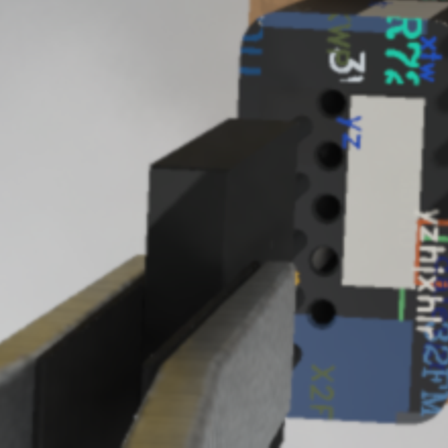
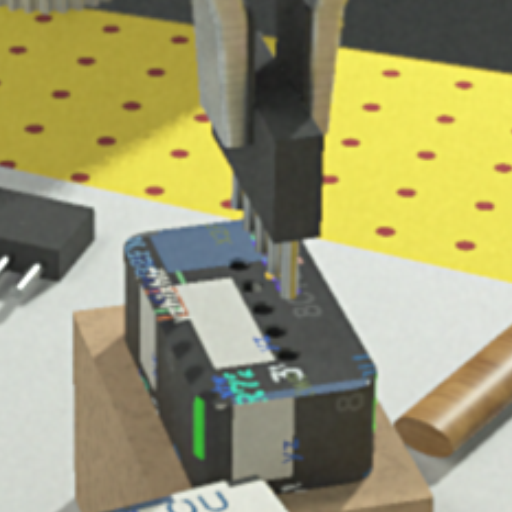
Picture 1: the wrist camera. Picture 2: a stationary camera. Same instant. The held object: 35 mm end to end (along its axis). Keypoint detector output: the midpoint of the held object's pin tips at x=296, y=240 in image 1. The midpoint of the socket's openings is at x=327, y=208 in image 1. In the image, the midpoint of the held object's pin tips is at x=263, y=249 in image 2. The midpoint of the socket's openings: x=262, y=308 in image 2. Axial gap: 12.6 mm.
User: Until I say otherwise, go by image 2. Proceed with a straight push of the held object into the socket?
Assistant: Yes. It's lined up and straight, so push it straight in.
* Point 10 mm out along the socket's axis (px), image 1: x=303, y=231
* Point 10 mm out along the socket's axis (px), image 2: x=263, y=262
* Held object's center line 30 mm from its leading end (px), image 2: x=266, y=107
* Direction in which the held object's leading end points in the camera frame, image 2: [0.02, 0.88, 0.48]
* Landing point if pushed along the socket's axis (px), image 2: x=262, y=307
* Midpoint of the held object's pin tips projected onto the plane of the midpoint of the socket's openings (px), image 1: x=327, y=210
